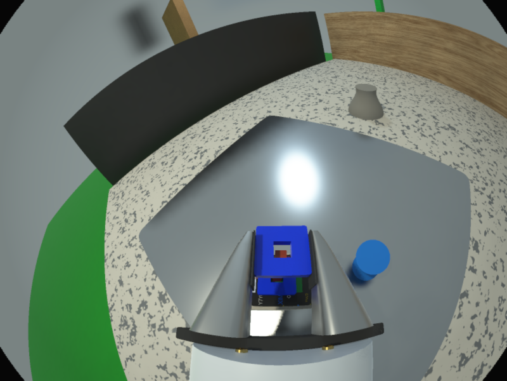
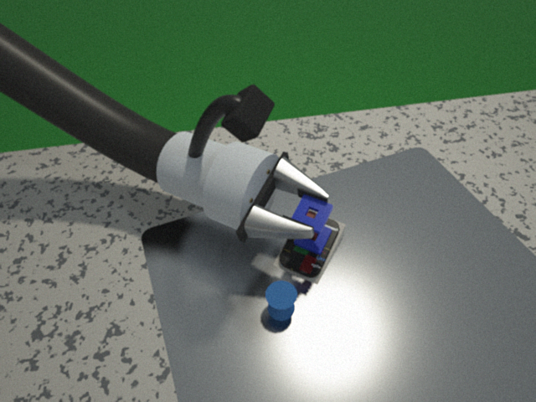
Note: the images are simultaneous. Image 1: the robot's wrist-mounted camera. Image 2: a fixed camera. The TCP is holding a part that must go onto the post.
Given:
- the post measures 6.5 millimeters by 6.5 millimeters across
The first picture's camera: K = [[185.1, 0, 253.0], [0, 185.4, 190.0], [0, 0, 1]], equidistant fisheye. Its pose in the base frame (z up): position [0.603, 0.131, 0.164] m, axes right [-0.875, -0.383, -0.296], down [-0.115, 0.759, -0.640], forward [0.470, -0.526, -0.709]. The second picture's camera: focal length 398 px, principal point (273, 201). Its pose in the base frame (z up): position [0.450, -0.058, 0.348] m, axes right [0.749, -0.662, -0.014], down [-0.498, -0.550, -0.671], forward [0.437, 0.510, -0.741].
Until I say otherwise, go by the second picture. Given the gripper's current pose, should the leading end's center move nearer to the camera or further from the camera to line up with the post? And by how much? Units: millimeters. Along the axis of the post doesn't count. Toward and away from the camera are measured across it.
1.2 mm further

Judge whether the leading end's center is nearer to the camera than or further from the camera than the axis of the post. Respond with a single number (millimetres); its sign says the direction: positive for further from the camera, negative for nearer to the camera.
-1.2

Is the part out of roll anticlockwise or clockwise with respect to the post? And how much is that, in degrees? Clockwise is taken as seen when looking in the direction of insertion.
0 deg

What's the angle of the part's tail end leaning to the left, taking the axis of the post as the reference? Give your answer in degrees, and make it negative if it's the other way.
0
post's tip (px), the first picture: (281, 255)
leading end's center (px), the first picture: (281, 252)
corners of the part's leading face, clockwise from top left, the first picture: (256, 230), (305, 229), (309, 277), (254, 277)
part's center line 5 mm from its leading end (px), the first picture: (282, 249)
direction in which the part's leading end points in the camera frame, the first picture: [0.06, 0.66, 0.75]
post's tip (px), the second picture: (310, 214)
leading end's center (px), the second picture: (312, 215)
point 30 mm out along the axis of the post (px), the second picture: (309, 197)
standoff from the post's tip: 0.2 mm
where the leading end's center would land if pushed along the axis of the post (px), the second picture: (312, 215)
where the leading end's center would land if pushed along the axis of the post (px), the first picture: (281, 253)
